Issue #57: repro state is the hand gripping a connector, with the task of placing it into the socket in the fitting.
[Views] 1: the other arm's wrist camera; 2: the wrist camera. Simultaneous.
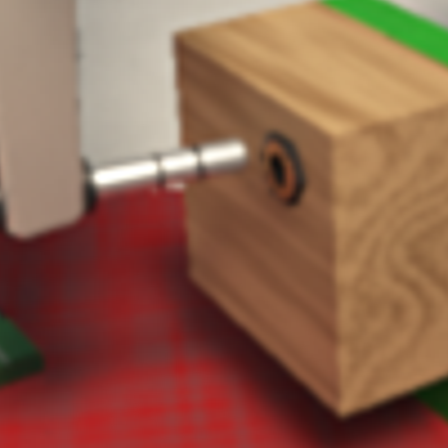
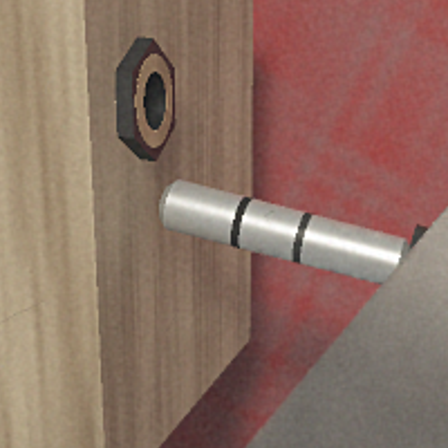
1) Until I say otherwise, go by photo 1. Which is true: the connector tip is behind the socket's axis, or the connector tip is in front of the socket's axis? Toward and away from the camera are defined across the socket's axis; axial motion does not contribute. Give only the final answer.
behind

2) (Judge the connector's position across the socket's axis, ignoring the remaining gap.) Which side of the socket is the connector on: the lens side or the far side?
the far side

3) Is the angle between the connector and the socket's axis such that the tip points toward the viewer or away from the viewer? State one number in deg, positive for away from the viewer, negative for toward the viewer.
-9

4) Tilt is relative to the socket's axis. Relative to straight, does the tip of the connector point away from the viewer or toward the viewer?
toward

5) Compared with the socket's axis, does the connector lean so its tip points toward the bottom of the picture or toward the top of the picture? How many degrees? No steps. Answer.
down, 4°

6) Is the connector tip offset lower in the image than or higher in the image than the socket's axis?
higher

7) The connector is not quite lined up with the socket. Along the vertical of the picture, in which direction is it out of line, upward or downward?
Upward
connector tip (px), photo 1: x=244, y=154
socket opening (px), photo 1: x=278, y=170
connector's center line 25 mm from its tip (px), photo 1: x=115, y=179
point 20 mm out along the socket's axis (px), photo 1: x=179, y=198
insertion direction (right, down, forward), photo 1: [0.84, -0.24, 0.48]
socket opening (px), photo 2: x=155, y=101
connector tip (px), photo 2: x=166, y=202
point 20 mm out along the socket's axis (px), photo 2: x=327, y=118
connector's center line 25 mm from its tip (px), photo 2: x=367, y=254
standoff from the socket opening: 1 mm
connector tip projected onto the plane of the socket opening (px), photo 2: x=161, y=202
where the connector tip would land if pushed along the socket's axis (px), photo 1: x=246, y=153
